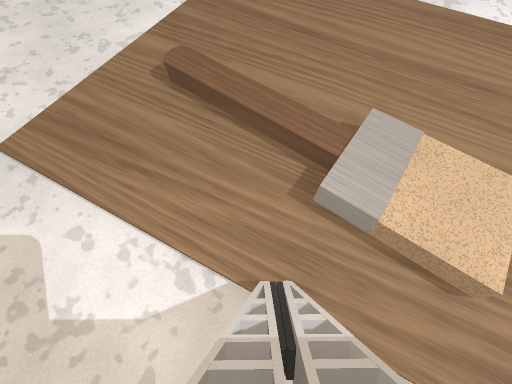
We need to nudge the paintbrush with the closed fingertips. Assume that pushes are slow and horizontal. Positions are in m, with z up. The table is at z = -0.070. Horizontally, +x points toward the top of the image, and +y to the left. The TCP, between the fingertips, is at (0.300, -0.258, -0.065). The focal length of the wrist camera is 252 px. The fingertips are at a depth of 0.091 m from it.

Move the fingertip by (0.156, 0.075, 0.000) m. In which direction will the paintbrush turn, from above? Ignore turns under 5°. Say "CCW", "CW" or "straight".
straight

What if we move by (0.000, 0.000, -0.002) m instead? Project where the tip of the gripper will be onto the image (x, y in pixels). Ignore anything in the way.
(274, 294)

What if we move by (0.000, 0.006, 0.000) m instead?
(257, 293)
